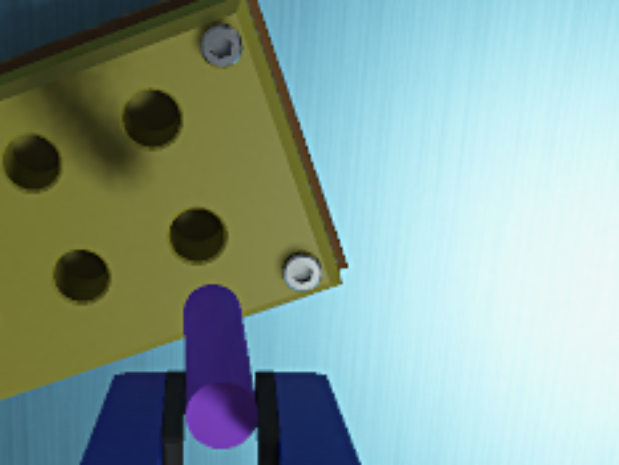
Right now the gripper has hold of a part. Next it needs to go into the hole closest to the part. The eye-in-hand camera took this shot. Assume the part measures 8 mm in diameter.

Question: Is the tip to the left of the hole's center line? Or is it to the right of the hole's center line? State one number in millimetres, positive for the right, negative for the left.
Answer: 2.3

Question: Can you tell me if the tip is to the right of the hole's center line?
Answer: Yes

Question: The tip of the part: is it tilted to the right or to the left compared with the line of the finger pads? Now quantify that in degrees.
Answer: Left, 2 degrees

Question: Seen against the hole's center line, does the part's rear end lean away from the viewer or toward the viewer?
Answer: Toward

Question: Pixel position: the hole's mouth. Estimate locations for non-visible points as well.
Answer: (197, 236)

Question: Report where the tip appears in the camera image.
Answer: (212, 312)

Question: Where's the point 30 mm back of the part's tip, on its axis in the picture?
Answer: (219, 389)

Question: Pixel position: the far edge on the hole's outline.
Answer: (197, 262)

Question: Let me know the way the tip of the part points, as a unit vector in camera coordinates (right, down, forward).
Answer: [-0.03, -0.34, 0.94]

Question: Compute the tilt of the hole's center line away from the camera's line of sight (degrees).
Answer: 19 degrees

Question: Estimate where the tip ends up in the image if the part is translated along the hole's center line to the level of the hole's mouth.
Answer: (211, 238)

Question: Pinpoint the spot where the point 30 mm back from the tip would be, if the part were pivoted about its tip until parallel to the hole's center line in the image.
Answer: (213, 409)
